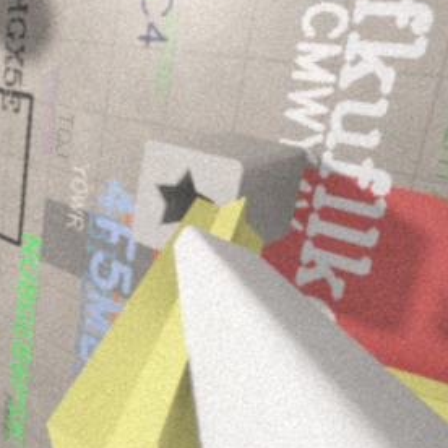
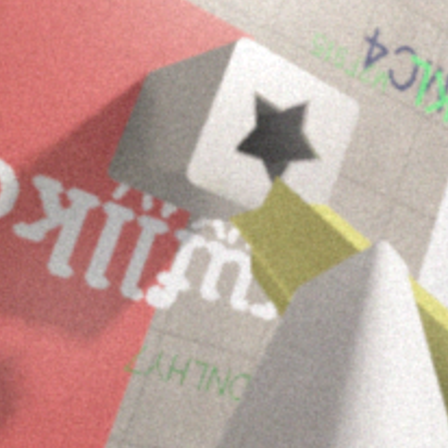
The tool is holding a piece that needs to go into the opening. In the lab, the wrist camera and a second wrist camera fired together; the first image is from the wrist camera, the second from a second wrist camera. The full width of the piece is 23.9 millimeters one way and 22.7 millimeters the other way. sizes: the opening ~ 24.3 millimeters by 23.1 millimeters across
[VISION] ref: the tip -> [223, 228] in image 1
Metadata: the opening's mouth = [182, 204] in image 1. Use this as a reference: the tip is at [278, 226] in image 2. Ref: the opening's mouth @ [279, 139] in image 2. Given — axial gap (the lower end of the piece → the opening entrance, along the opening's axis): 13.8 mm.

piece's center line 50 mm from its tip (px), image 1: [193, 298]
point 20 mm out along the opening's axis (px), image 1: [152, 213]
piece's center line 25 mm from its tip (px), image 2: [316, 269]
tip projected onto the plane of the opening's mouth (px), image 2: [251, 222]
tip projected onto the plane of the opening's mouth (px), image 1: [241, 220]
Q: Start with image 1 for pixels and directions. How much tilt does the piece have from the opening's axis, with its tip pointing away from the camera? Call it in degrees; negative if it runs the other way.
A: 14
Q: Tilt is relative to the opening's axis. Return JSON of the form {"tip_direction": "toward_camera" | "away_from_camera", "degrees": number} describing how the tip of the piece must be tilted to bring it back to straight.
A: {"tip_direction": "toward_camera", "degrees": 14}
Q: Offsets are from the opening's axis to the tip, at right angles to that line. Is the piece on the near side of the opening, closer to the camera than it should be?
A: Yes
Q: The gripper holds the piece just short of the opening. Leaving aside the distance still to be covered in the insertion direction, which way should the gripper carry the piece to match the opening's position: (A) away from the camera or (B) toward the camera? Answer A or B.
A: A
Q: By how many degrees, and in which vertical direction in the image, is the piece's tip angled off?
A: 13° up
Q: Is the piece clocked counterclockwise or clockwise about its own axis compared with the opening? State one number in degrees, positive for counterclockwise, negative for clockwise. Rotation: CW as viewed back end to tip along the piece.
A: -23
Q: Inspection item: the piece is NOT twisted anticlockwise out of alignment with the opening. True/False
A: True
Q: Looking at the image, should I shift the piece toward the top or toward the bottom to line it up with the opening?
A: Shift it toward the top of the image.
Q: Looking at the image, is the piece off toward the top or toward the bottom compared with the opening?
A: It's off toward the bottom of the image.
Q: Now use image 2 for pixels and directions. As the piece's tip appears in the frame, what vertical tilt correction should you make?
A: Tip tilted down
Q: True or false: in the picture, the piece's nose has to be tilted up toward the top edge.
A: False
